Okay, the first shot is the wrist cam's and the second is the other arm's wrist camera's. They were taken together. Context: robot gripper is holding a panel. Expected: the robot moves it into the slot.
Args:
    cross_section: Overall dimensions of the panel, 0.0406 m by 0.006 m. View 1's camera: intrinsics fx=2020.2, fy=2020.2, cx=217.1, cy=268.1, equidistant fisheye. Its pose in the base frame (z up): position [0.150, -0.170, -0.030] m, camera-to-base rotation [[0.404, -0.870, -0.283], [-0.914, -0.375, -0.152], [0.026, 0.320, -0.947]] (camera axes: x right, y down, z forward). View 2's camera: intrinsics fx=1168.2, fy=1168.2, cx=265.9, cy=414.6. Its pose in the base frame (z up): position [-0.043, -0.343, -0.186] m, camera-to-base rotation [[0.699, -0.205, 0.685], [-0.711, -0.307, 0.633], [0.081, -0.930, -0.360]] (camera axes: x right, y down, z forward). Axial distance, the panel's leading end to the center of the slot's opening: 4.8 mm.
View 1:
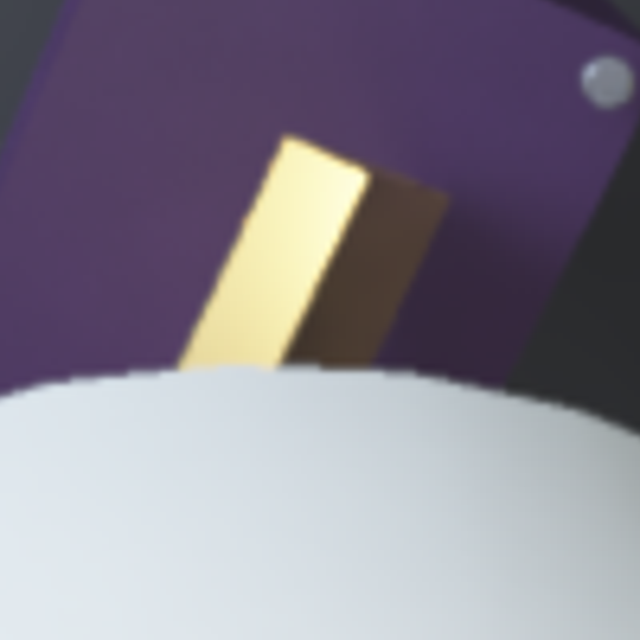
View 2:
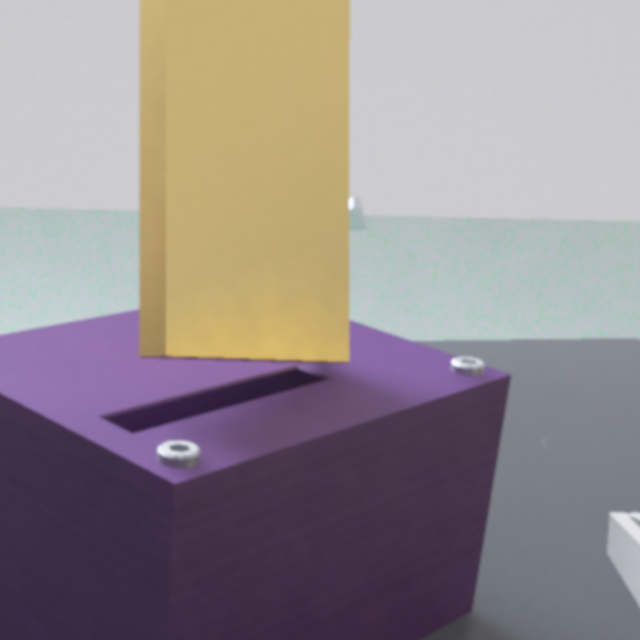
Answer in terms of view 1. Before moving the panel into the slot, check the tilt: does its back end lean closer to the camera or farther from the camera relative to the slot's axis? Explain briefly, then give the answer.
Tip at [351, 346]
30 mm back along its center line: [320, 364]
If it were straight, that would be at [377, 453]
The difference has a component of 91.5 px closer to the camera
At about 9.18 px/mm, that's 91.5 / 9.18 = 10.0 mm
Its back end leans asin(10.0 / 30) = 19° that way, so its tip points farther from the camera
=> closer
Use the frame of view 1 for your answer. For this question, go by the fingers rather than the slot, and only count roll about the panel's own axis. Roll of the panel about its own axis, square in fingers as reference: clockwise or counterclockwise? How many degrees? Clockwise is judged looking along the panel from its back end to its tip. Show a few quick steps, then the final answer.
Across its tip, its midline runs from [327, 335] to [374, 358]
Square in the fingers, that would run from [325, 347] to [377, 346]
So it's rolled about 27° clockwise
=> 27° clockwise
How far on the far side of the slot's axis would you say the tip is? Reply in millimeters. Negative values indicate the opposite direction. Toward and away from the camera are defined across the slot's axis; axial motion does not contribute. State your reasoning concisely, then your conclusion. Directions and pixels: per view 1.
View 1: tip at [351, 346], slot at [326, 373]
View 2: tip at [251, 360], slot at [222, 396]
Let g be the gap along the axis, d the offset away from view 1's camera, and s the offset to the right in view 1
s ≈ 3.5 mm
In view 1 it looks -2.4 mm out along the axis: 0.38 g + 0.93 d - 0.02 s = -2.4
In view 2 it looks 5.9 mm out along the axis: 0.94 g - 0.34 d - 0.05 s = 5.9
Solving: g = 4.8 mm, d = -4.5 mm
=> -4.5
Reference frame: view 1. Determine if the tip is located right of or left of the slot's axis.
right
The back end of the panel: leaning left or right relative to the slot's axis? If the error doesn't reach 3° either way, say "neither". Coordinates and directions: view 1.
left
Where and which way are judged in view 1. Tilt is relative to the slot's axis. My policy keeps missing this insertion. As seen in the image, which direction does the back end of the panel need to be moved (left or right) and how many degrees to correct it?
Right, 7 degrees
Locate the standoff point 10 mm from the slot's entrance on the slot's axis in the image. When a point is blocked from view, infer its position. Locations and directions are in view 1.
[332, 405]
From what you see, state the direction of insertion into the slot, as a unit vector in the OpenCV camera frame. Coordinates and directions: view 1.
[-0.03, -0.32, 0.95]
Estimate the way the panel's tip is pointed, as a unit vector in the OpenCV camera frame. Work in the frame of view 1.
[0.17, -0.02, 0.99]
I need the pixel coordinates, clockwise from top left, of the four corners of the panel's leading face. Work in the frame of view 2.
[139, 357], [166, 357], [349, 362], [322, 363]
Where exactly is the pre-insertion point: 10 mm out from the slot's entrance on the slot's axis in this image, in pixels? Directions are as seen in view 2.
[227, 334]
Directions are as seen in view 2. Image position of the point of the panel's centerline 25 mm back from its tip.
[251, 201]
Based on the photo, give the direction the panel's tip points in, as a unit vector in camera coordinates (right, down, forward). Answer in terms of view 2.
[0.00, 1.00, 0.02]
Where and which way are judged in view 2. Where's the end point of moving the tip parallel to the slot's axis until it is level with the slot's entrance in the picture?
[249, 389]
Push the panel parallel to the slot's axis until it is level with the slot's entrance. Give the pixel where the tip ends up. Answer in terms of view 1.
[347, 331]
